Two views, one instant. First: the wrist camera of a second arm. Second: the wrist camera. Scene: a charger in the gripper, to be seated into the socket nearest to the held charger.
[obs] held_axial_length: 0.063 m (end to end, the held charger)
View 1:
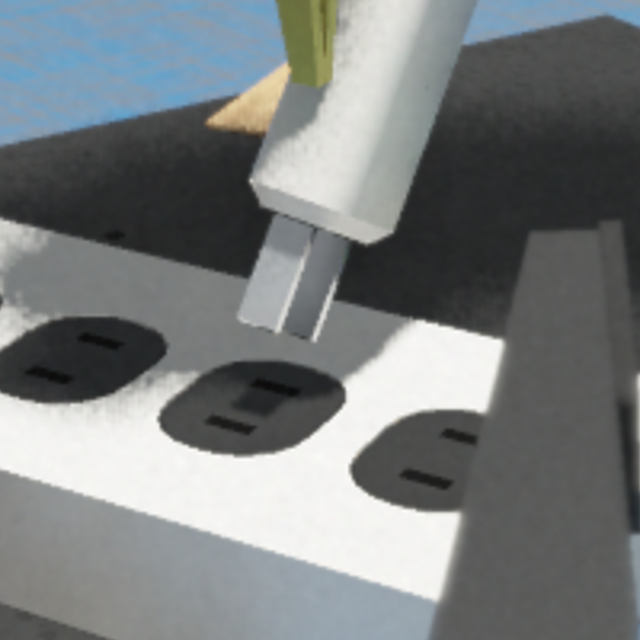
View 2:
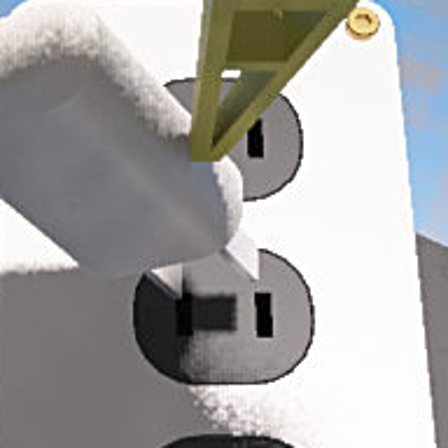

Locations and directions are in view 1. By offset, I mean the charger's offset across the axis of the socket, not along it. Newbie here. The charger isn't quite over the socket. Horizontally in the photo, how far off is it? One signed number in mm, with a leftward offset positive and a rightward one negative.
-3.3 mm
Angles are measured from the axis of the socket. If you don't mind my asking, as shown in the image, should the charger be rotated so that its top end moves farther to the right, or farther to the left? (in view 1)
Its top end should move 20.6° farther to the left.
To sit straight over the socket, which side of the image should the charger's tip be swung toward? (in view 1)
Right
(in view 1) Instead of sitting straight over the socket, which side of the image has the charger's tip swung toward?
Left
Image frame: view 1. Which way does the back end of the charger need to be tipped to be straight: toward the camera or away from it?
The back end needs to be tipped toward the camera.
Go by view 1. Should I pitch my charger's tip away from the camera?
Yes.
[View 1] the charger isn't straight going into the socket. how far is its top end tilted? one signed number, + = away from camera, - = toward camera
+22.8°
